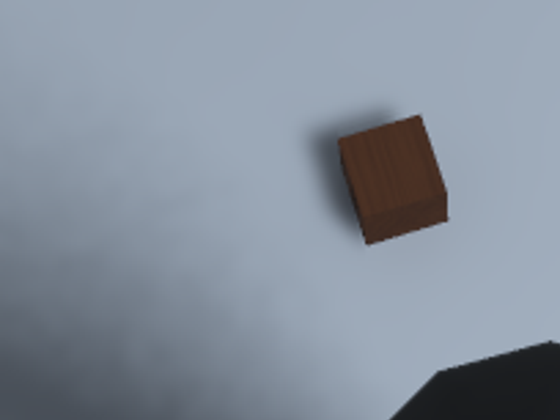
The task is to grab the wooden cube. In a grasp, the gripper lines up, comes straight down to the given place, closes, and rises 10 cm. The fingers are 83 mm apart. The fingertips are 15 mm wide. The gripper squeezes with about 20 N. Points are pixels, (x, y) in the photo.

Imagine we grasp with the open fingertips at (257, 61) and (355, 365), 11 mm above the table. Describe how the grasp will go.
The fingers miss it, and close on air.
